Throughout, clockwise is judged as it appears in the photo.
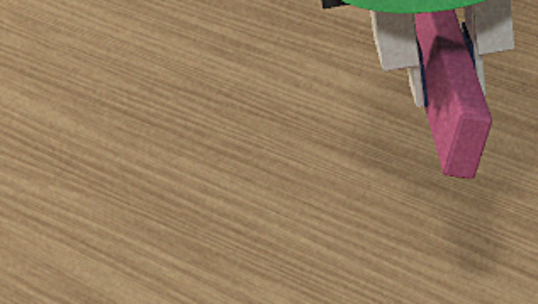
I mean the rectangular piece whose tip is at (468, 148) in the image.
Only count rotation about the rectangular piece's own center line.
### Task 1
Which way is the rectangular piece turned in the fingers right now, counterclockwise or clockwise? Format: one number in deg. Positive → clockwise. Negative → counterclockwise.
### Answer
20
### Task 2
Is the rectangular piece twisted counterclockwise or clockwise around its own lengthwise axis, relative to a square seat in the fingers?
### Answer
Clockwise
